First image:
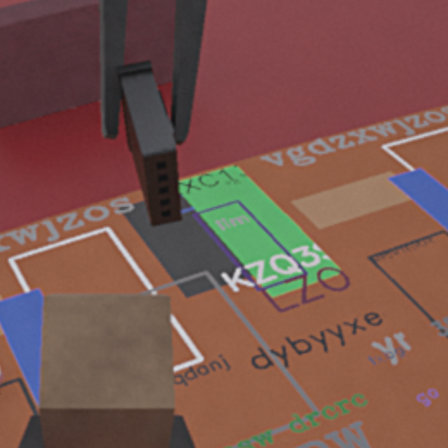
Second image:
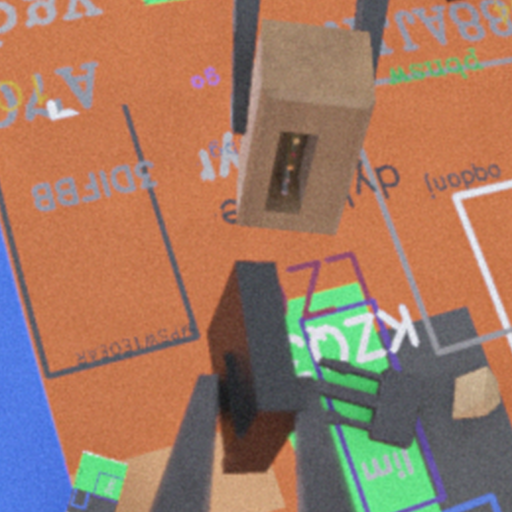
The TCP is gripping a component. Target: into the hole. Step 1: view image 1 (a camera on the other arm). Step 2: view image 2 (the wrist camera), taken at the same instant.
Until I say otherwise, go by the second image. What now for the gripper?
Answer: Swing the component's tail end 9° left and 5° toward the camera, pivoting on its leading end. Roll it 6° counterclockwise, as seen from its tail end. Shift the component 7 mm right and 5 mm away from the camera. Then slide it straight in.
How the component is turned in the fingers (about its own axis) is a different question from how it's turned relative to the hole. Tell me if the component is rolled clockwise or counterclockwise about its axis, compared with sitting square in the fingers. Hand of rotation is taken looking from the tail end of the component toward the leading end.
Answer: clockwise
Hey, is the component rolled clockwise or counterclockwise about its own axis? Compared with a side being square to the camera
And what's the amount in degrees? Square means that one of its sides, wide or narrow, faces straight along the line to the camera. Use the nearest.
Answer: clockwise, 18°
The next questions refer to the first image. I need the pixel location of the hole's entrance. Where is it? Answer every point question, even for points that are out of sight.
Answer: (117, 349)
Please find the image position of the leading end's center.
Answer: (163, 190)
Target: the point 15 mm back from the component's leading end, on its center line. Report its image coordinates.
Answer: (145, 129)
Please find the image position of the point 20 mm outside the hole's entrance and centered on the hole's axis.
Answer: (116, 241)
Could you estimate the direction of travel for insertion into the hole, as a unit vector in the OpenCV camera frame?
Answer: [0.00, 0.87, -0.49]
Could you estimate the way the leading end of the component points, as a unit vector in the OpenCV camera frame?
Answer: [0.17, 0.83, -0.54]
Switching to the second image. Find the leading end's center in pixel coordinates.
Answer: (239, 296)
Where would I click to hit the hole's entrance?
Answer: (290, 174)
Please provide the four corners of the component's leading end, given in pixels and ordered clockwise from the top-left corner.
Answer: (234, 258), (275, 259), (243, 330), (205, 330)
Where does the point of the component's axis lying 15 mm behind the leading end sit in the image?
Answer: (255, 395)
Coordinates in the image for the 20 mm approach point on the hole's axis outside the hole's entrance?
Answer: (290, 275)
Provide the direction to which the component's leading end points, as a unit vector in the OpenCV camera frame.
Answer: [-0.16, -0.84, 0.52]
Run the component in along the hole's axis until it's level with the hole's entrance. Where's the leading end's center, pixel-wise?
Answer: (244, 151)
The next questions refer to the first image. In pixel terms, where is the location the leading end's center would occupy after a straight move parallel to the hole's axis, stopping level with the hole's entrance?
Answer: (170, 336)
